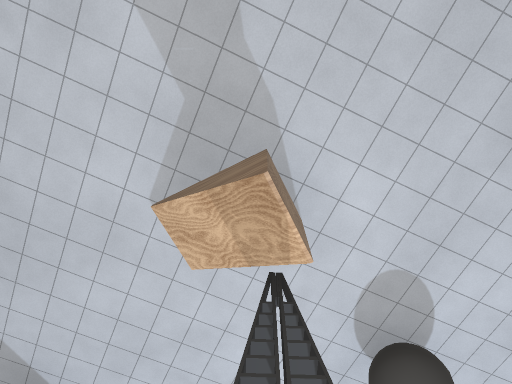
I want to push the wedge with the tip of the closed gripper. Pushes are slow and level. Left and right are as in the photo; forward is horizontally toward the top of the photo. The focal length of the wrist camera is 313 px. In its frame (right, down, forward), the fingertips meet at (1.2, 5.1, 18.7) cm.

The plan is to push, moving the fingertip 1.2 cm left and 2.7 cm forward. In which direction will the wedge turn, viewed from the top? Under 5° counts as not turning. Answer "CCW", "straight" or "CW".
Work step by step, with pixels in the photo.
The push goes from (275, 276) to (256, 236).
In the photo, it goes mostly up.
The center of mass is at (241, 215).
The push's line passes through the center of mass.
Pushing up, through the center of mass, slides it with almost no turn.
Answer: straight

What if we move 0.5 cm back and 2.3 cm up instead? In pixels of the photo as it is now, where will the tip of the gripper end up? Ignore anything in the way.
(276, 308)
